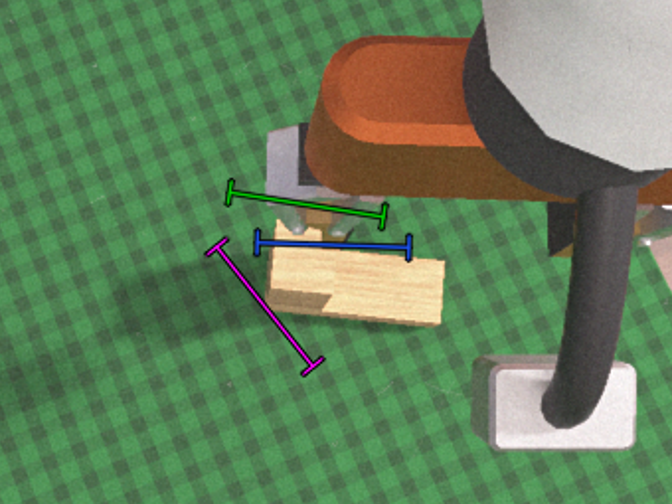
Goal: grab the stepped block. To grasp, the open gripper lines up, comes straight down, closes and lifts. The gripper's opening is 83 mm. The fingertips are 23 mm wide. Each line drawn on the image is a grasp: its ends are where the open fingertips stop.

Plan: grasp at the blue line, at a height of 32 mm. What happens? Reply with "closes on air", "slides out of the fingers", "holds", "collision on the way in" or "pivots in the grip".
holds
